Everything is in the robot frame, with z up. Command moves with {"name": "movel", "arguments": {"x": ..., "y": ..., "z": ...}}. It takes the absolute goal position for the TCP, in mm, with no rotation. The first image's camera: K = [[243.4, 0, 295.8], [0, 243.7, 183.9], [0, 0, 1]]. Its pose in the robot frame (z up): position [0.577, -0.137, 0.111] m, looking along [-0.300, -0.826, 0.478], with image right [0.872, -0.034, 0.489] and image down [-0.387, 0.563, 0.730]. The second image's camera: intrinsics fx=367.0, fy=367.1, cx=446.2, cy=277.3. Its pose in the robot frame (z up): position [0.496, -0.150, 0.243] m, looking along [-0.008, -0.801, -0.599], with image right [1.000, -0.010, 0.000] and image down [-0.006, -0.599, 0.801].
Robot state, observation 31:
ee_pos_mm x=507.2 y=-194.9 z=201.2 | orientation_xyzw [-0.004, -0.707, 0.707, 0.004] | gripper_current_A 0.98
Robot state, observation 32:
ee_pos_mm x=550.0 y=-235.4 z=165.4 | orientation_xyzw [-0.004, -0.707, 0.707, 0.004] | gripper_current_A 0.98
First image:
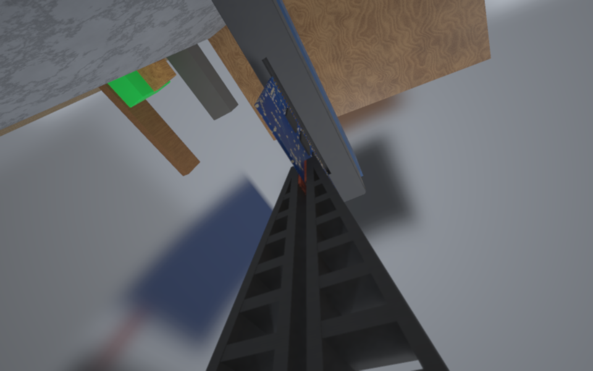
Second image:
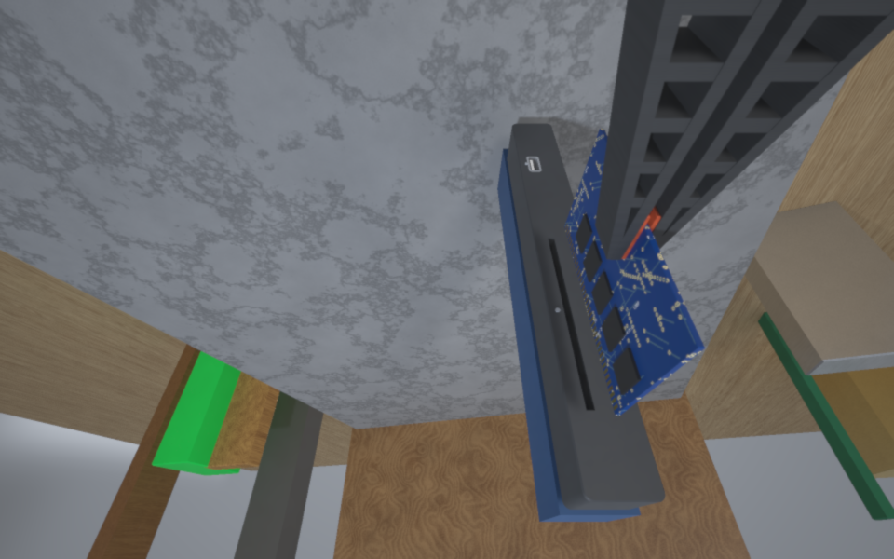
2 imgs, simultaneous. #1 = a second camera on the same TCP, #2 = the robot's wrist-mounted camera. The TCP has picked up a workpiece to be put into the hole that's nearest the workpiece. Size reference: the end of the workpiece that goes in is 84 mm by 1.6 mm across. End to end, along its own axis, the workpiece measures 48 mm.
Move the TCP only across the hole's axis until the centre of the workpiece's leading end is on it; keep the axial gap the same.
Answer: {"name": "movel", "arguments": {"x": 548.3, "y": -235.4, "z": 157.9}}
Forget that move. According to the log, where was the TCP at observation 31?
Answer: x=507.2 y=-194.9 z=201.2
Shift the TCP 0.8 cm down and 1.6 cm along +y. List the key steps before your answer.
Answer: Now at x=550.0 y=-235.4 z=165.4
Move by x=0.0 y=16.0 z=-8.0
x: 550.0 + 0.0 = 550.0
y: -235.4 + 16.0 = -219.4
z: 165.4 - 8.0 = 157.4
Final answer: {"name": "movel", "arguments": {"x": 550.0, "y": -219.4, "z": 157.4}}
